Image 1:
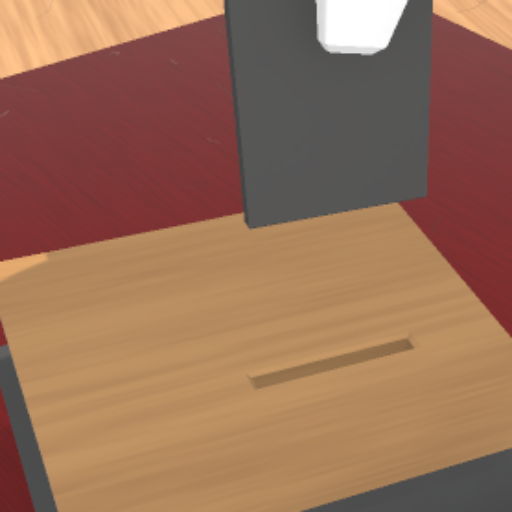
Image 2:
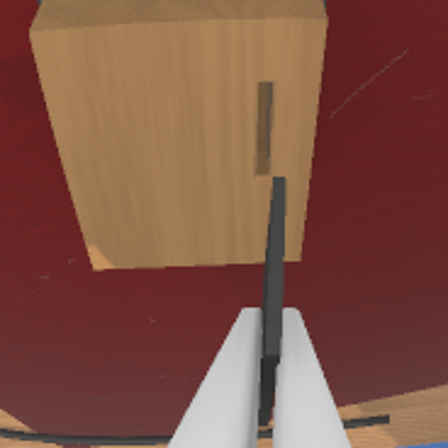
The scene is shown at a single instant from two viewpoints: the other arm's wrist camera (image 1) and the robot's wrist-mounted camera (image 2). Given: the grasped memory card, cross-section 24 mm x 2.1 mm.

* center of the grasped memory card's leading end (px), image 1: (337, 210)
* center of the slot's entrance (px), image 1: (334, 359)
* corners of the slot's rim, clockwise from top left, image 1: (250, 374), (407, 334), (415, 345), (257, 386)
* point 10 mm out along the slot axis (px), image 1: (335, 303)
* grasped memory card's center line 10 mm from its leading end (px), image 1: (335, 132)
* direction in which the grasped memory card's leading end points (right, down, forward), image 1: [0.01, 0.77, 0.64]
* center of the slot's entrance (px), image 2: (264, 133)
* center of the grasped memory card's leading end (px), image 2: (274, 225)
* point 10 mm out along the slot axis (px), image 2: (267, 168)
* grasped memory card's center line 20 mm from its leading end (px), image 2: (270, 324)
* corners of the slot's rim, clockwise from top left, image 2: (258, 84), (273, 84), (269, 177), (256, 177)
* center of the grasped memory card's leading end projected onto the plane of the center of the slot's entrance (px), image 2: (264, 132)
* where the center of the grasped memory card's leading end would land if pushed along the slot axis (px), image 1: (336, 359)
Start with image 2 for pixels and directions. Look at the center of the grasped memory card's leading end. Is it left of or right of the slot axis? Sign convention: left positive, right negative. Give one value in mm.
0.0
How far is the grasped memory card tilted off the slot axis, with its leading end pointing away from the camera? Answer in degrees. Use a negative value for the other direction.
+1
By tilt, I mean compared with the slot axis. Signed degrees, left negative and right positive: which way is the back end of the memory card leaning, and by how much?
-7°
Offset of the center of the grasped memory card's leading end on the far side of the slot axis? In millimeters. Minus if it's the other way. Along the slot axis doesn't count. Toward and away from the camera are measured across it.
-0.2
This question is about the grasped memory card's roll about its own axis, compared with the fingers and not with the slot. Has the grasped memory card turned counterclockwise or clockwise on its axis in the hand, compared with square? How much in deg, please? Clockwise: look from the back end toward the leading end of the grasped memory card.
6 degrees clockwise
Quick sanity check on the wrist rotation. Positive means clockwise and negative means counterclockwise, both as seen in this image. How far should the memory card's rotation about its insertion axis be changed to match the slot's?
-2°
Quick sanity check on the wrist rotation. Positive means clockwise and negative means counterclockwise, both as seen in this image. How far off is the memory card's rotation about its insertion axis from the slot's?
2°
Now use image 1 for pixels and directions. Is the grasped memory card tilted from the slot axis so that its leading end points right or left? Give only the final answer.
right
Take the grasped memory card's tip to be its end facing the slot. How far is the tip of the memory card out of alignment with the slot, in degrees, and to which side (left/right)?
2 degrees, right
